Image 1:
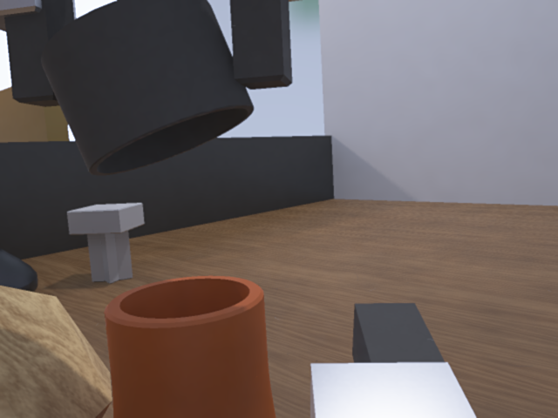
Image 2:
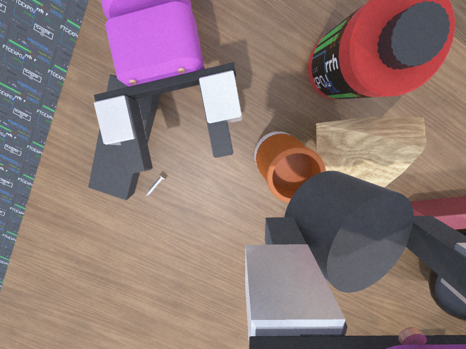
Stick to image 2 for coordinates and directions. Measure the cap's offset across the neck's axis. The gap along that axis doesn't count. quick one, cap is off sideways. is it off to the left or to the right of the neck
to the right
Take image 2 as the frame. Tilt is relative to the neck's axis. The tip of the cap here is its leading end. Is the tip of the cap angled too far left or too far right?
Too far left
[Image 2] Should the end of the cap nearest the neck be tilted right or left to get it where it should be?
right
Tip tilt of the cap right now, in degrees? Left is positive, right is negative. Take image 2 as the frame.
+20.3°
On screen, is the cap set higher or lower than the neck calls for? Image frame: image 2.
lower
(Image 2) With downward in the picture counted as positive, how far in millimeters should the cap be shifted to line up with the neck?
-6.5 mm
